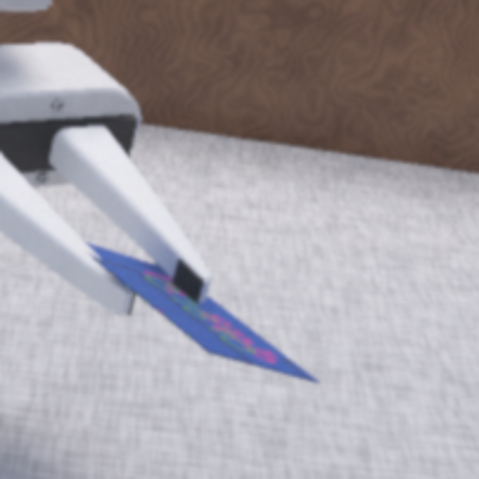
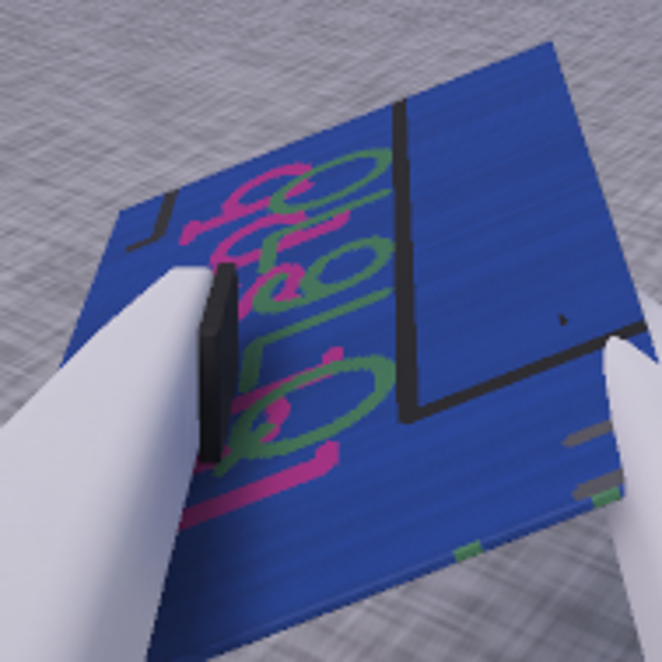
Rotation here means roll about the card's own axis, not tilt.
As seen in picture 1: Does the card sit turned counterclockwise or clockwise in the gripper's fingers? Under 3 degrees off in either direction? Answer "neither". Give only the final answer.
Clockwise

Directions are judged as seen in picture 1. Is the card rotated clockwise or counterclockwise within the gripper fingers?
Clockwise

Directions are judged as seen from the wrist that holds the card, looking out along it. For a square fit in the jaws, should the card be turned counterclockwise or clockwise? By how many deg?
Clockwise, 21 degrees
